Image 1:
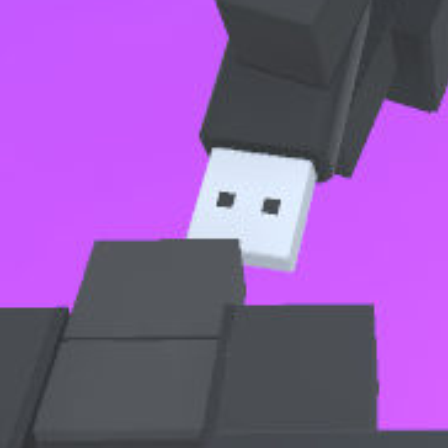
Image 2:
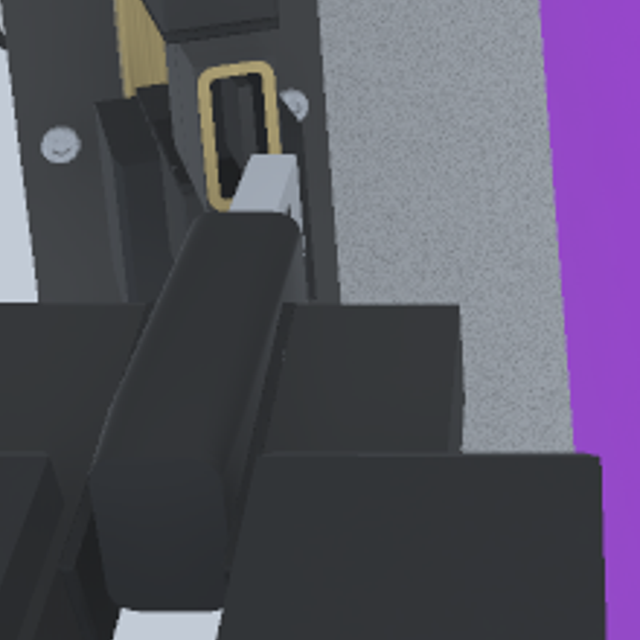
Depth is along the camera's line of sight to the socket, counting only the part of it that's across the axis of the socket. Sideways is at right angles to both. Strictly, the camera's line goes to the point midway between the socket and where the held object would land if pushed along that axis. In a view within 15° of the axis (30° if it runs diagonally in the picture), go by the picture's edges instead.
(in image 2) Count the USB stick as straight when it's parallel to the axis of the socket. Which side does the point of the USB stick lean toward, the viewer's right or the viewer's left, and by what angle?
The viewer's right, 26°
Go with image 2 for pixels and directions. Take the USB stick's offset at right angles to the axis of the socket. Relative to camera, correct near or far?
Near
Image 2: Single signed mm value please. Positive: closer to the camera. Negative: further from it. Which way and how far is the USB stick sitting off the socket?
-7.1
